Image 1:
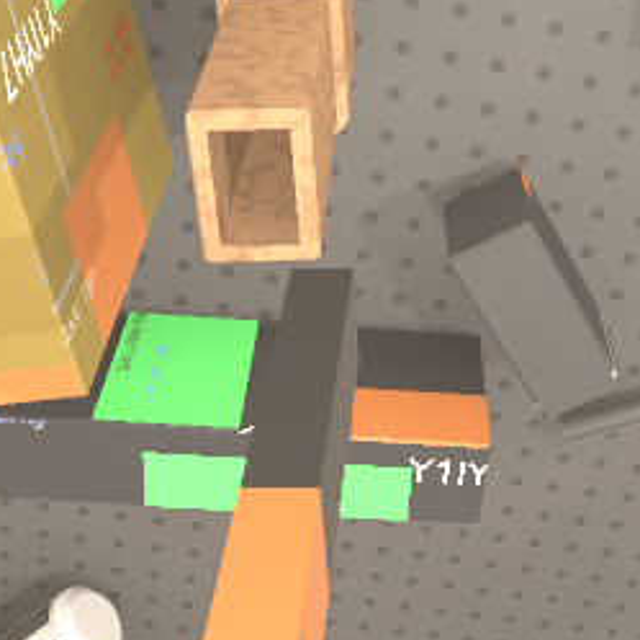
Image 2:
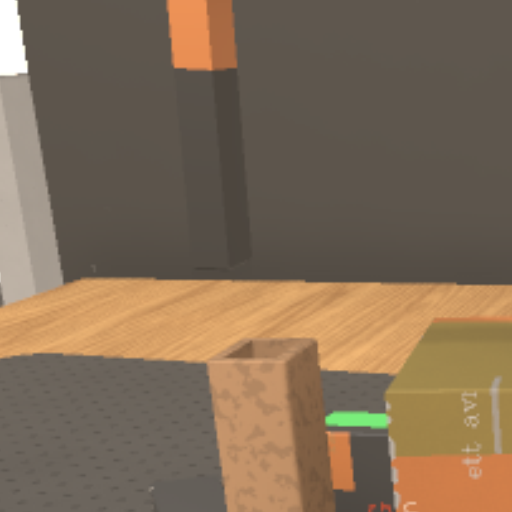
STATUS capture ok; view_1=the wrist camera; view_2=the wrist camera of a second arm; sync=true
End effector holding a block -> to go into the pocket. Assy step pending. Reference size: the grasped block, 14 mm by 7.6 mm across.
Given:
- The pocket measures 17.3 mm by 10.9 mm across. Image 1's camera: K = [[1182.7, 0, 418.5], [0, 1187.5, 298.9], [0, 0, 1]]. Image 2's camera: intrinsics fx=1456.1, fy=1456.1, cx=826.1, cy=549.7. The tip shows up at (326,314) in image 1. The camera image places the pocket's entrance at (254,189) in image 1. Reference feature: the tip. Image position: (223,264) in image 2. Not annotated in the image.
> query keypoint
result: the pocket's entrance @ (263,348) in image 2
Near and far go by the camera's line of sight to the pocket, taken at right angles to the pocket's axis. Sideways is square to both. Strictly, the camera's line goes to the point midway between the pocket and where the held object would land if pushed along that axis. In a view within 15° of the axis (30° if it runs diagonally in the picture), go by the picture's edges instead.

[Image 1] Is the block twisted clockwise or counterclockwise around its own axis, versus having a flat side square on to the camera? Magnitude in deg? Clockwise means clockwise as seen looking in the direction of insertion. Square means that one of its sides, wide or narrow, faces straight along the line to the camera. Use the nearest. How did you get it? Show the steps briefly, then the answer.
Across its tip, its midline runs from (301,314) to (351,314)
Square to the camera, that would run from (301,309) to (351,318)
So it's rolled about 12° counterclockwise
Answer: 12° counterclockwise
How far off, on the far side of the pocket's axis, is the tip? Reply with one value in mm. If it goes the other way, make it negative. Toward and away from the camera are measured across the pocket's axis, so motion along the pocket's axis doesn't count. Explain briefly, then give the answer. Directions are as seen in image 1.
Image 1: tip at (326,314), pocket at (254,189)
Image 2: tip at (223,264), pocket at (263,348)
Let g be the gap along the axis, d the offset away from image 1's camera, and s the offset to the right in image 1
s ≈ 11.6 mm
In image 1 it looks 13.1 mm out along the axis: 0.47 g + 0.88 d - 0.07 s = 13.1
In image 2 it looks 18.3 mm out along the axis: 0.98 g + 0.18 d + 0.11 s = 18.3
Solving: g = 16.0 mm, d = 7.2 mm
Answer: 7.2
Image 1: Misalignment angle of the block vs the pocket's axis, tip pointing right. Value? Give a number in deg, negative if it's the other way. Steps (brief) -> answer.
Tip at (326,314)
30 mm back along its center line: (298,471)
If it were straight, that would be at (310,471)
The difference has a component of 12.2 px left
At about 9.56 px/mm, that's 12.2 / 9.56 = 1.3 mm
Its tail end leans asin(1.3 / 30) = 2° that way, so its tip points right
Answer: 2
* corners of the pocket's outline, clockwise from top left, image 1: (206,130), (290,128), (300,244), (221,246)
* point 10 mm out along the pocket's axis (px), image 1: (246,226)
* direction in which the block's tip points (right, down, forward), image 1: [0.03, -0.54, 0.84]
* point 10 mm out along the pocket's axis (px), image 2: (257,302)
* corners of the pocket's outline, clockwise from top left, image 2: (222,357), (251,340), (302,340), (275,358)
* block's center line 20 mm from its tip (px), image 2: (214,169)
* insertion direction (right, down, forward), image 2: [-0.01, 0.94, 0.35]
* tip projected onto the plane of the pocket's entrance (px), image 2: (232,339)
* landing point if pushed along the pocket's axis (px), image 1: (332,249)
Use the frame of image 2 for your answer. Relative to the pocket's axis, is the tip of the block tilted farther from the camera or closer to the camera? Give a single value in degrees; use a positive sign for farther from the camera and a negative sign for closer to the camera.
1
